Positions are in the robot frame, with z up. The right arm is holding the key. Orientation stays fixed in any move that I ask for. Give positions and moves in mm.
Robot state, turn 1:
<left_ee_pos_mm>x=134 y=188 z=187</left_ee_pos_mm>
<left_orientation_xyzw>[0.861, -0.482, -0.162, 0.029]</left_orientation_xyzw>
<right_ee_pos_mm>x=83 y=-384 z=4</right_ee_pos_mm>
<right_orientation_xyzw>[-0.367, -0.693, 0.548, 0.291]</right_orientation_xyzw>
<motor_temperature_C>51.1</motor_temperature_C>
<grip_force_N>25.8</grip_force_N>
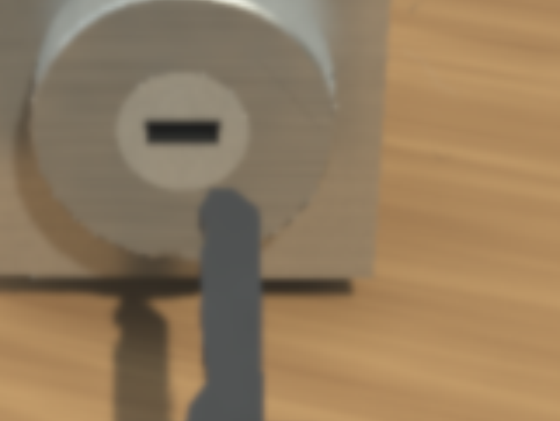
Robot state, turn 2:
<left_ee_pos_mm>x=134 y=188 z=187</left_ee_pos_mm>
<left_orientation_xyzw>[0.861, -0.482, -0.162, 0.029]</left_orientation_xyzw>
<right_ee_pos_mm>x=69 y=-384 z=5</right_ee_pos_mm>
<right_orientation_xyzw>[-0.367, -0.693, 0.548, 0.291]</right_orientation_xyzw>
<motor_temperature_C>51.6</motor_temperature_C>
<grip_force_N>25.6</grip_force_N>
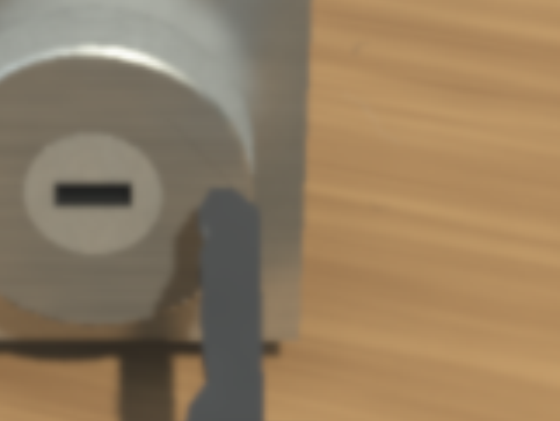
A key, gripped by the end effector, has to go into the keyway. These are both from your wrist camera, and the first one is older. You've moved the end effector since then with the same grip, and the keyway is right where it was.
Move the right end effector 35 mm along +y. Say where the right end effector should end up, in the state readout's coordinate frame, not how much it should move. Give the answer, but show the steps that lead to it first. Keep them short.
Now at x=69 y=-384 z=5
Move by x=0 y=35 z=0
x: 69 + 0 = 69
y: -384 + 35 = -349
z: 5 + 0 = 5
So: x=69 y=-349 z=5
